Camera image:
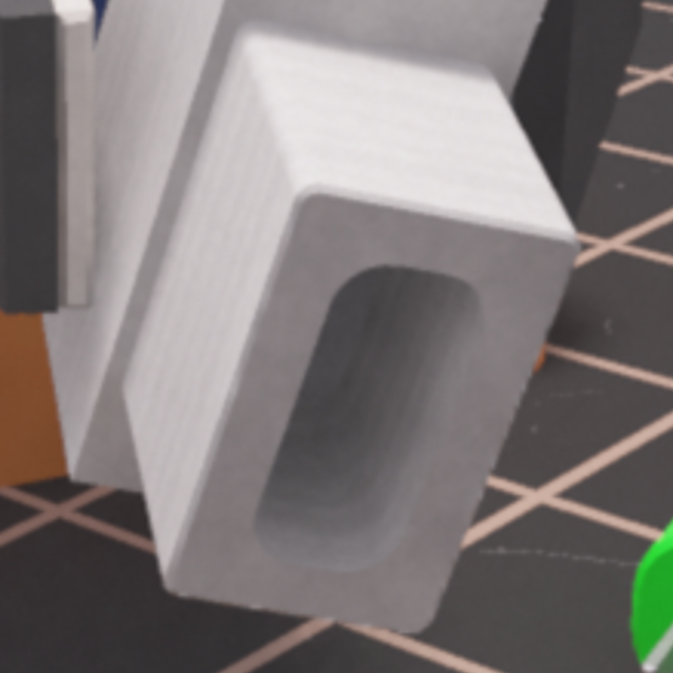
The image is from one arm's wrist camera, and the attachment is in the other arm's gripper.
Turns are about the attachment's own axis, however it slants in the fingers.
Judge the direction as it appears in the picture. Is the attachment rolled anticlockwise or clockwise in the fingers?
clockwise
